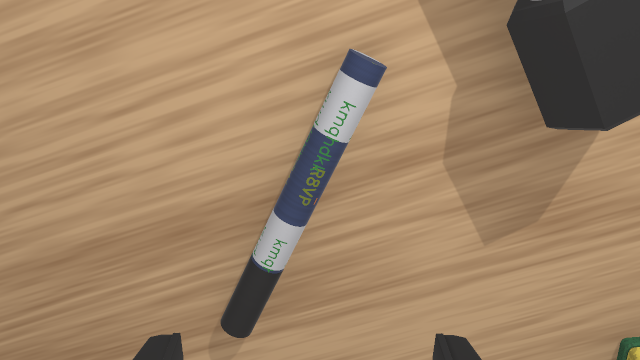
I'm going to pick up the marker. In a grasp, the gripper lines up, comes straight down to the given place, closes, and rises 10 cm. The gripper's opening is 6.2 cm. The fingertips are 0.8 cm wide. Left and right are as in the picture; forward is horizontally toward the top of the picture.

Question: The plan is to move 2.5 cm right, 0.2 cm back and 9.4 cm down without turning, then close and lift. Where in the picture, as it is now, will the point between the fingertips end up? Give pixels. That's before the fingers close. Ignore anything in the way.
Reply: (367, 191)

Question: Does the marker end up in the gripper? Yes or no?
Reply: No
